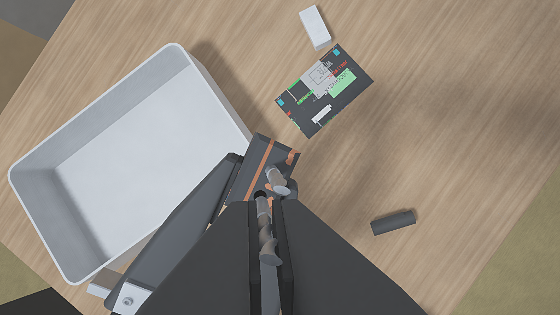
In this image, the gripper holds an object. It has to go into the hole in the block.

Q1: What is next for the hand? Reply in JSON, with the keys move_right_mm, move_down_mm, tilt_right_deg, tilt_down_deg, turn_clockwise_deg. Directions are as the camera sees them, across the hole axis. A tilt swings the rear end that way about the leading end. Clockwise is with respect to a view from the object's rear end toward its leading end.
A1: {"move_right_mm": 0.1, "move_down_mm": 0.1, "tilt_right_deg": 0, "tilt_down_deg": 0, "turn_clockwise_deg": 0}
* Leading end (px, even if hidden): [261, 202]
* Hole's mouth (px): [260, 196]
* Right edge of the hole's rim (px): [267, 196]
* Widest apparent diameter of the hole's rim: 14 px
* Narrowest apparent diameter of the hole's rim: 13 px
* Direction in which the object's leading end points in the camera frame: [-0.10, -0.09, 0.99]
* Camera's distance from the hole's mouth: 14.9 cm
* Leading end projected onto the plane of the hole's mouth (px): [260, 196]
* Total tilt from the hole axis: 0°
